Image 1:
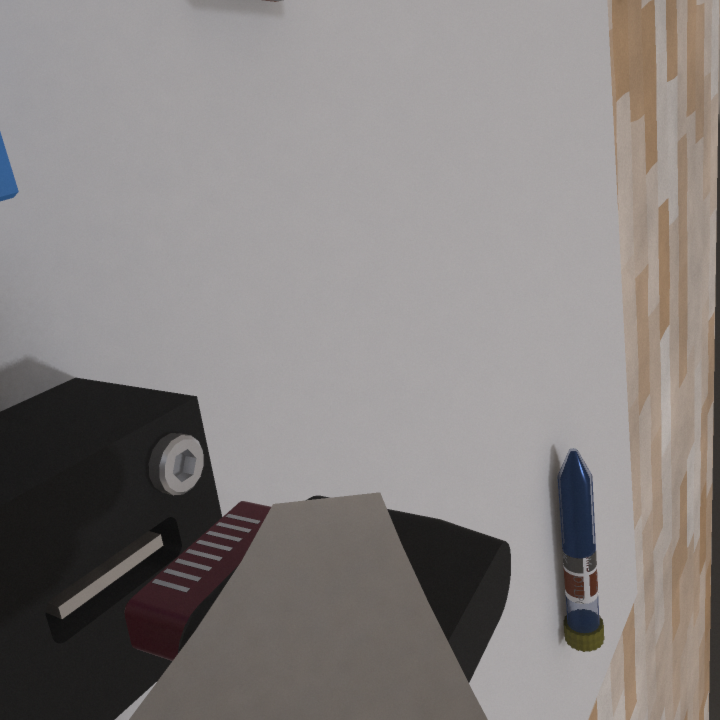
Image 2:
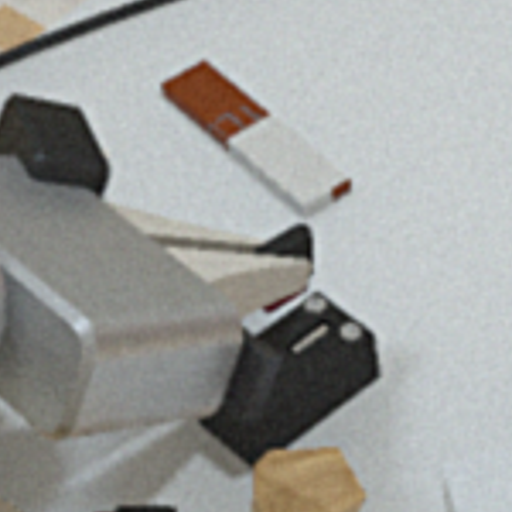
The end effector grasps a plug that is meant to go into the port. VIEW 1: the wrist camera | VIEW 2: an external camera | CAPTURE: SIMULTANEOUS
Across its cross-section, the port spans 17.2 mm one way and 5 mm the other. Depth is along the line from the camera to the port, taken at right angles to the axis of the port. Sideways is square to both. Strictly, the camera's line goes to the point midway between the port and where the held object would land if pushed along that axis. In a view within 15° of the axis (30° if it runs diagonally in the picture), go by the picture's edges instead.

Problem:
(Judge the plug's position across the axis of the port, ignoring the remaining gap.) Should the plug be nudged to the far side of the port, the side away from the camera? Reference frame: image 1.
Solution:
Yes
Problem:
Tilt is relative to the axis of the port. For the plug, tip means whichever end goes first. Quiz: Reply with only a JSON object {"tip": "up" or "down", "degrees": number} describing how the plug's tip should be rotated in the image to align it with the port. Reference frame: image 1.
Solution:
{"tip": "up", "degrees": 2}
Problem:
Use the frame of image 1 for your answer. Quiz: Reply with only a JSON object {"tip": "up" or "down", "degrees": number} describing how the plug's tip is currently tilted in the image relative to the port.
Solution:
{"tip": "down", "degrees": 2}
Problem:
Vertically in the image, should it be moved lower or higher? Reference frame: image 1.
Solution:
Lower
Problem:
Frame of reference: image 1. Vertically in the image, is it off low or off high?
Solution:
High
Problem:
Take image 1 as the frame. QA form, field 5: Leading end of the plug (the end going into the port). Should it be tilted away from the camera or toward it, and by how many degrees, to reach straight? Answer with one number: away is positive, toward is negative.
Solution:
6°
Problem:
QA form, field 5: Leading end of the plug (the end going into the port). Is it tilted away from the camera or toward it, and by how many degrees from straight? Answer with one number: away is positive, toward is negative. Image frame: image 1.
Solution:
-6°
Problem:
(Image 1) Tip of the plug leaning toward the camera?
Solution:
Yes
